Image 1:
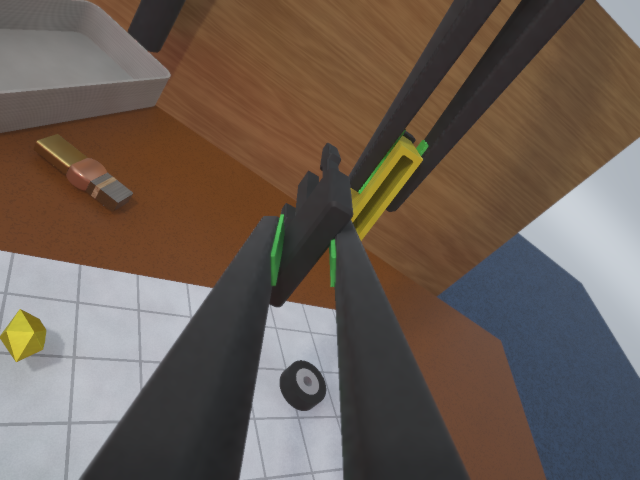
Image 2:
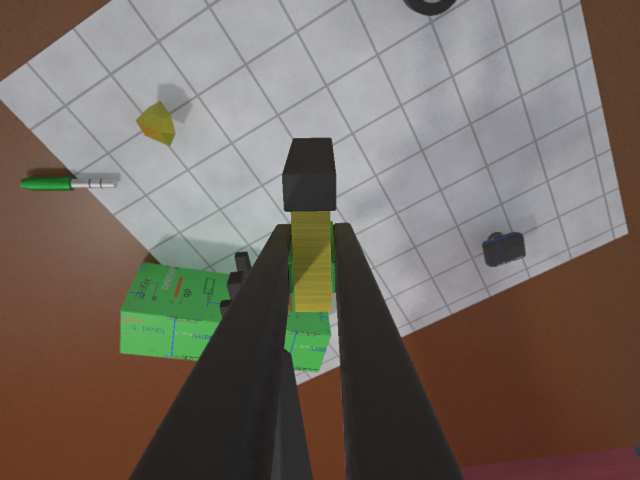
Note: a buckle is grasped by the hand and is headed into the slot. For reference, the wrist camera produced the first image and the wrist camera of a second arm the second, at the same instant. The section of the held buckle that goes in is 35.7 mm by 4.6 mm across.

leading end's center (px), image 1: [308, 180]
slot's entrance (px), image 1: [379, 197]
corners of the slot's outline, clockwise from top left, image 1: [403, 154], [414, 161], [357, 236], [347, 229]
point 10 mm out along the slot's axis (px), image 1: [381, 206]
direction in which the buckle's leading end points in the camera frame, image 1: [0.01, -0.55, 0.83]
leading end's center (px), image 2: [234, 276]
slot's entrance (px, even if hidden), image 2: [314, 276]
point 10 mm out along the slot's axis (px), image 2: [315, 303]
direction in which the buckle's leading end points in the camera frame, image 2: [-0.12, -0.87, -0.49]
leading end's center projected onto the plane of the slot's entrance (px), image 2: [233, 266]
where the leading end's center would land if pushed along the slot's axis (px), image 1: [309, 177]
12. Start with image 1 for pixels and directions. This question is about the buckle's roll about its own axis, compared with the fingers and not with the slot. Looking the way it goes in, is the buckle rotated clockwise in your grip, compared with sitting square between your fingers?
Yes
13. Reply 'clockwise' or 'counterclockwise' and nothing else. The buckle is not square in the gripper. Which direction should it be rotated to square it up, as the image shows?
counterclockwise
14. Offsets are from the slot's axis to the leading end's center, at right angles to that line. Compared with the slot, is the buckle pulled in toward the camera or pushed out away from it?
Pulled in
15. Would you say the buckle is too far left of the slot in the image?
Yes
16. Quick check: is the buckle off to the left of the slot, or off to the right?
It's off to the left.
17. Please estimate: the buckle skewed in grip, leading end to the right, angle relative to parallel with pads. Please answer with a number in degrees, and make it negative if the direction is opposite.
0
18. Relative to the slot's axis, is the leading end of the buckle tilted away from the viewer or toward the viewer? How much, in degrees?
toward, 8°
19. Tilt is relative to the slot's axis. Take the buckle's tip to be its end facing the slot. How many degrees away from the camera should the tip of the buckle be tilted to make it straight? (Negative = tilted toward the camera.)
8°
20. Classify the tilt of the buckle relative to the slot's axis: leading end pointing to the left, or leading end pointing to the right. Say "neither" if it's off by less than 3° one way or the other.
neither
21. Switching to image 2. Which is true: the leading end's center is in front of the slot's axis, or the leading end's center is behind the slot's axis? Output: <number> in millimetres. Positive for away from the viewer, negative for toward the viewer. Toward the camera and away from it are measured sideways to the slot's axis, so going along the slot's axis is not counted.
11
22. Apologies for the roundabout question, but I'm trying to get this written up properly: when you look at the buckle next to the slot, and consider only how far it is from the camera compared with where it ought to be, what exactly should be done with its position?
Move it closer to the camera
